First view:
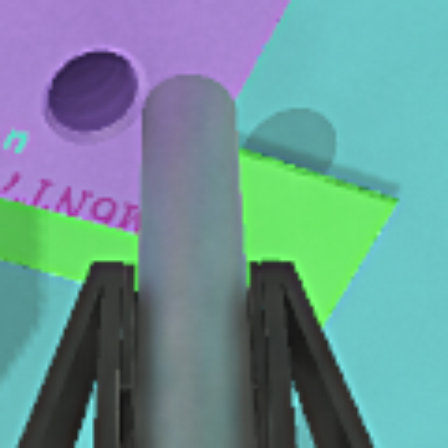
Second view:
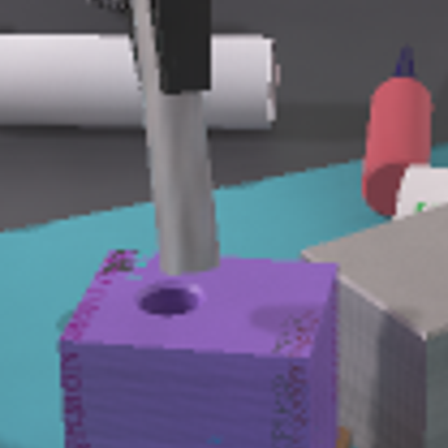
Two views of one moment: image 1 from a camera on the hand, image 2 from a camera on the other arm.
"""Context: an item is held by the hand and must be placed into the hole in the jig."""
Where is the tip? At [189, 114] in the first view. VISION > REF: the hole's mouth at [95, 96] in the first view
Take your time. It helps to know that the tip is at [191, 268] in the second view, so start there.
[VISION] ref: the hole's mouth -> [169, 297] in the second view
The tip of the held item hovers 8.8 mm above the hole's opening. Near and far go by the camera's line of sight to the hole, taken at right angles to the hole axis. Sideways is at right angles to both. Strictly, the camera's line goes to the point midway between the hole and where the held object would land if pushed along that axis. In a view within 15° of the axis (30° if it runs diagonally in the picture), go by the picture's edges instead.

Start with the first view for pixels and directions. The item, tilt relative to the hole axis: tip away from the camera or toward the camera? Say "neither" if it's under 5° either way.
Away

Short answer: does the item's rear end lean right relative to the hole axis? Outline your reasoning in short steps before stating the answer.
Tip at [189, 114]
30 mm back along its center line: [192, 309]
If it were straight, that would be at [301, 302]
The difference has a component of 98.5 px left
At about 11.61 px/mm, that's 98.5 / 11.61 = 8.5 mm
Its rear end leans asin(8.5 / 30) = 16° that way, so its tip points right
Final answer: No
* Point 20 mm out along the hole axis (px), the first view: [153, 207]
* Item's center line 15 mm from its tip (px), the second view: [181, 175]
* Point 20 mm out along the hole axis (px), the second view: [165, 187]
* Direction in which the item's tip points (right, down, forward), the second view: [0.10, 0.99, 0.02]
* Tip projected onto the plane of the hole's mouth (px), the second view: [192, 317]
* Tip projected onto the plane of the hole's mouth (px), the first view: [162, 69]

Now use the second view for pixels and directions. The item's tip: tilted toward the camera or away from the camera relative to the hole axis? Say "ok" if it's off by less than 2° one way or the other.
Toward

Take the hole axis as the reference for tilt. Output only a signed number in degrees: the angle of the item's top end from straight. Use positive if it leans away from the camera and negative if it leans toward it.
18
